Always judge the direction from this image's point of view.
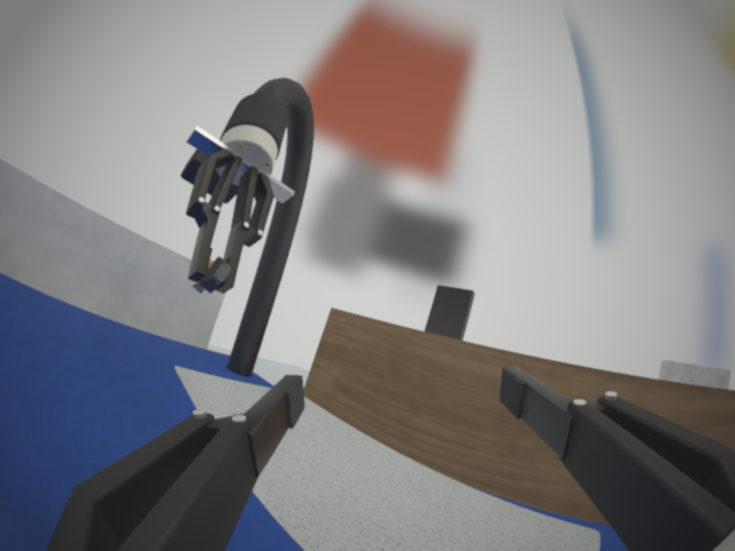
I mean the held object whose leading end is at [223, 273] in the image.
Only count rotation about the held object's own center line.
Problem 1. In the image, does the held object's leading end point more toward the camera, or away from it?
toward
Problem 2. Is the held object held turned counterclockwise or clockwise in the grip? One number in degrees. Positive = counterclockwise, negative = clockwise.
-18.5
